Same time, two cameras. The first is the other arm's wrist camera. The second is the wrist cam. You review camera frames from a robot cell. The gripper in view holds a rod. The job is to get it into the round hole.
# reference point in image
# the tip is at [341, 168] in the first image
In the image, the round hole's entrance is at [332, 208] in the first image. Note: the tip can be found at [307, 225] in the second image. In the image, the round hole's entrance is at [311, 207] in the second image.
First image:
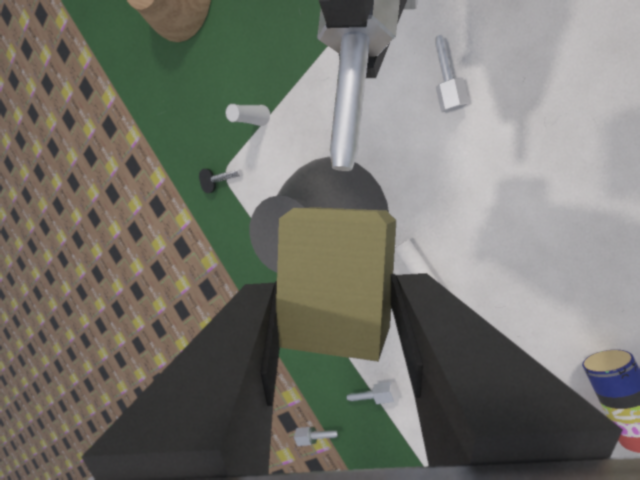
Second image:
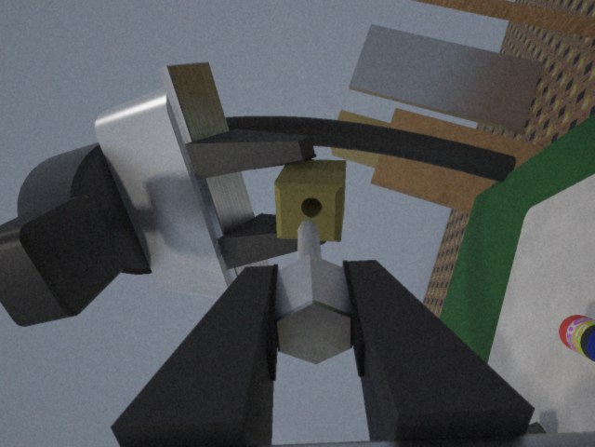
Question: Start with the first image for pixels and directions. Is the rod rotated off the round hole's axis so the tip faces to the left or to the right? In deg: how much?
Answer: 3.5° left
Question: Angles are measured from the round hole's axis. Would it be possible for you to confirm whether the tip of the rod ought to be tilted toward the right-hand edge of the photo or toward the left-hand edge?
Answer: It ought to be tilted toward the right-hand edge.
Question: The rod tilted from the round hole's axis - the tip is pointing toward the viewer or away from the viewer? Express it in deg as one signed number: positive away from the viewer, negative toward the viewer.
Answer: -8.7
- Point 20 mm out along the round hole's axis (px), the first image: [336, 112]
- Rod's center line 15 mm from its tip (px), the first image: [349, 98]
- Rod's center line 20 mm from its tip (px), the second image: [310, 263]
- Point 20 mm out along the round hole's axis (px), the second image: [302, 238]
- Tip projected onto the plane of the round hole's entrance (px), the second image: [311, 212]
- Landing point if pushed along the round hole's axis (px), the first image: [340, 209]
